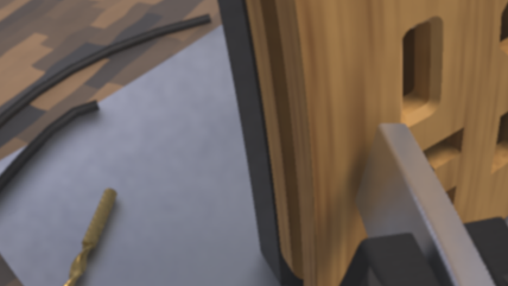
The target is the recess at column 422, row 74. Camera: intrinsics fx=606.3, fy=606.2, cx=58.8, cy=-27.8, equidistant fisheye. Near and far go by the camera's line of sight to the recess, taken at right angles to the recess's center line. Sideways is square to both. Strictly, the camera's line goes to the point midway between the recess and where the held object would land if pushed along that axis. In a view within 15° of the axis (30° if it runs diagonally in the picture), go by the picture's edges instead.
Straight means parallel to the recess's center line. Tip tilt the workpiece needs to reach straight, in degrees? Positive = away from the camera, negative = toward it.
-16°

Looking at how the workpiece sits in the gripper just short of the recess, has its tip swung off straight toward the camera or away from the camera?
Its tip has swung 16° away from the camera.

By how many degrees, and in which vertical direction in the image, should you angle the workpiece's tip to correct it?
10° down

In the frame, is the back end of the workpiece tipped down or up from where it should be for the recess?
down

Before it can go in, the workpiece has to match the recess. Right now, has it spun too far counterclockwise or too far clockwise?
clockwise

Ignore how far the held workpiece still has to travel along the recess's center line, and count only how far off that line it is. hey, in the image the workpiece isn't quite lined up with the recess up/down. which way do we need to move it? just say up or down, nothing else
up

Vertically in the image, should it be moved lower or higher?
Higher

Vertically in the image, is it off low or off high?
Low
